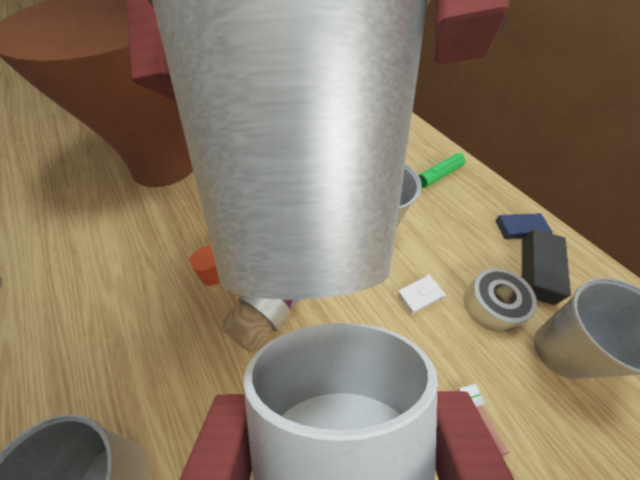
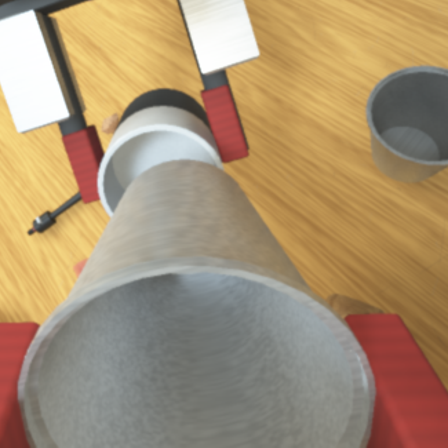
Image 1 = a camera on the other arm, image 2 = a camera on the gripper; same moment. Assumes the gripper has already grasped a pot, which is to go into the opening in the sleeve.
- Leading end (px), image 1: (305, 271)
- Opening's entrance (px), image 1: (338, 362)
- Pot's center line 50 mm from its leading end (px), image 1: (294, 27)
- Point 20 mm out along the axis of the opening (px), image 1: (335, 278)
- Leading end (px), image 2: (183, 219)
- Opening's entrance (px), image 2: (161, 186)
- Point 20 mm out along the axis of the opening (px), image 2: (159, 217)
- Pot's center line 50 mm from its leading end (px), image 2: (192, 382)
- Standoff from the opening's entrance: 0.0212 m
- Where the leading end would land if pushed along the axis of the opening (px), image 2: (182, 186)
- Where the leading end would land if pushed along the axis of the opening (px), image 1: (310, 358)

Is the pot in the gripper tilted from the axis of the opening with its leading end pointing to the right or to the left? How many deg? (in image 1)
0°

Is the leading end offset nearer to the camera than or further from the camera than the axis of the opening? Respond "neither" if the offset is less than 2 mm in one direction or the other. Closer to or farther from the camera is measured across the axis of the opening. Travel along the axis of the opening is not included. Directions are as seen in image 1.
Further

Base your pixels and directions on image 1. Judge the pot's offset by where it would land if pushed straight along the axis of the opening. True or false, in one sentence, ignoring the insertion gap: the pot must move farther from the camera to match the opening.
False, it must not move farther from the camera.

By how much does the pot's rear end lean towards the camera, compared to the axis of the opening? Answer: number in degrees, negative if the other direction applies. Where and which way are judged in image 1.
-1

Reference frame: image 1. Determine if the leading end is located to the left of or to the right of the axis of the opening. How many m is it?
Left, 0.0064 m

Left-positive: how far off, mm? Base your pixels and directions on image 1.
6.4 mm

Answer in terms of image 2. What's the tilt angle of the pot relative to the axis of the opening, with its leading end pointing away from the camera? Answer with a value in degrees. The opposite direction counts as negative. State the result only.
-1

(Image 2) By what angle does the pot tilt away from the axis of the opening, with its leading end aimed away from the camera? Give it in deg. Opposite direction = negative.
-1
